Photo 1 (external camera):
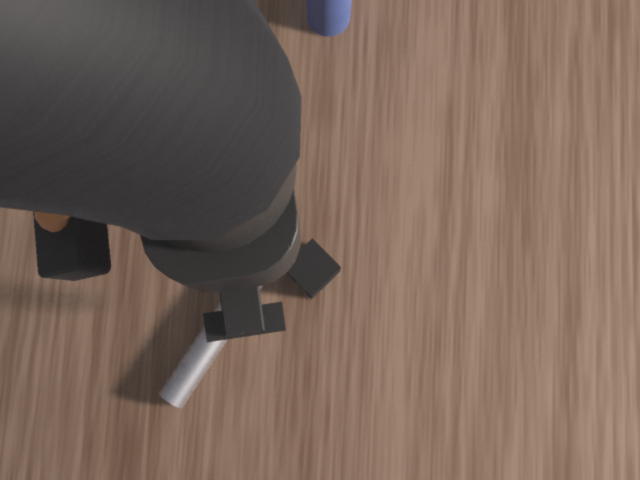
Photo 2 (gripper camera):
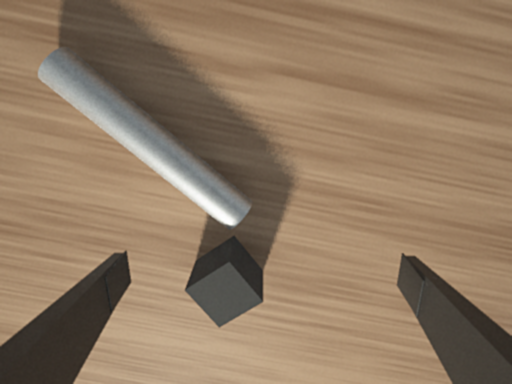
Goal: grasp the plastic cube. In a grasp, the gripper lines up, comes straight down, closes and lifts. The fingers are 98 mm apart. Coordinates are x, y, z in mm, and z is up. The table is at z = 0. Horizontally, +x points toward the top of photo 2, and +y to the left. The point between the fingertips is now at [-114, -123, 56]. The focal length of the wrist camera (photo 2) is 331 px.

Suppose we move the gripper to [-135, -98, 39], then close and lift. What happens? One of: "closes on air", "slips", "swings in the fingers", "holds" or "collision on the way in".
closes on air

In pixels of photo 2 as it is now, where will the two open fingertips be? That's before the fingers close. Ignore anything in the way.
[95, 286] and [320, 288]

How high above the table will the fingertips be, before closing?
39 mm

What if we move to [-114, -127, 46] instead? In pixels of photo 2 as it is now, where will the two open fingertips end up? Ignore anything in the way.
[150, 251] and [401, 253]

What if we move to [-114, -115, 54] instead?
[111, 262] and [375, 265]

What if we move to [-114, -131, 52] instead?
[156, 261] and [418, 263]

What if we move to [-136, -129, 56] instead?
[152, 314] and [407, 317]

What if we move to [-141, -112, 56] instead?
[111, 324] and [361, 328]

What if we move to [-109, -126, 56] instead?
[137, 254] and [410, 257]

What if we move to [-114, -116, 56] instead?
[111, 266] and [380, 269]

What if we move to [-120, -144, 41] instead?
[197, 259] and [436, 261]
